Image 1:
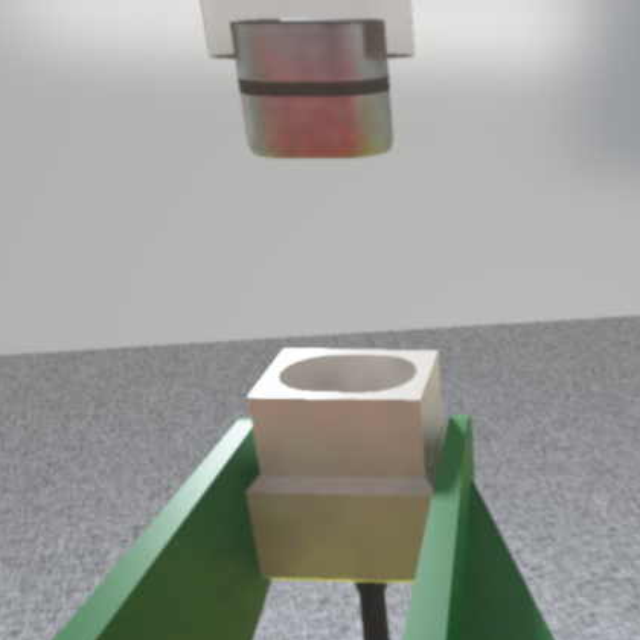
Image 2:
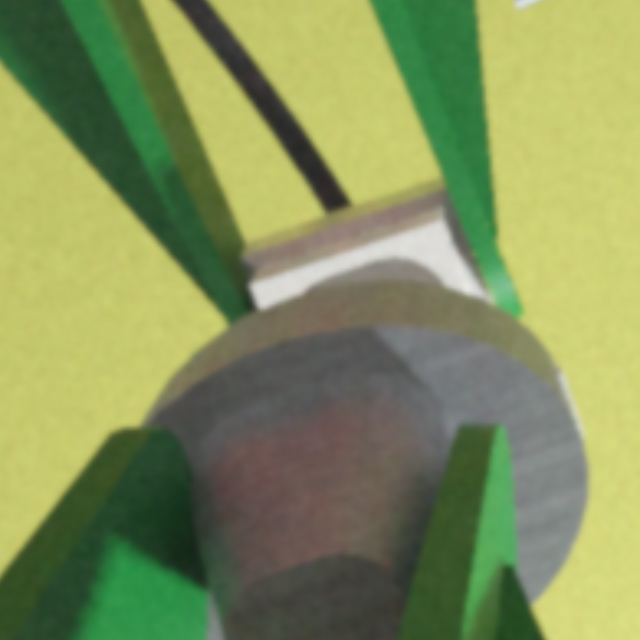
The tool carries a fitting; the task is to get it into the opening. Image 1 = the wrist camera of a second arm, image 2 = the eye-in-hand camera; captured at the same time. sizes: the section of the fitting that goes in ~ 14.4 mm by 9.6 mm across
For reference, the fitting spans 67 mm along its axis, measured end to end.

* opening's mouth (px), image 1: (347, 372)
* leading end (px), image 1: (322, 149)
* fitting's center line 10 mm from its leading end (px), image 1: (310, 40)
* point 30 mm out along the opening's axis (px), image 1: (316, 88)
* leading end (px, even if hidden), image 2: (363, 372)
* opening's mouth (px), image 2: (371, 322)
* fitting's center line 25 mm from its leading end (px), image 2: (353, 444)
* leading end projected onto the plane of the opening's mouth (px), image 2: (370, 319)
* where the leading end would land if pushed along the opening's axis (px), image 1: (347, 373)

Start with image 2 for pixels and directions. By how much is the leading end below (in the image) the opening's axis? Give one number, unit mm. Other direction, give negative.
0

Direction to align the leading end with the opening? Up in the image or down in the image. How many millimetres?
0 mm

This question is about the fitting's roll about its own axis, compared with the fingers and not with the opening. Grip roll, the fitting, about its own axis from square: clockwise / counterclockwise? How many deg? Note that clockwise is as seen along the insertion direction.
17.2° counterclockwise
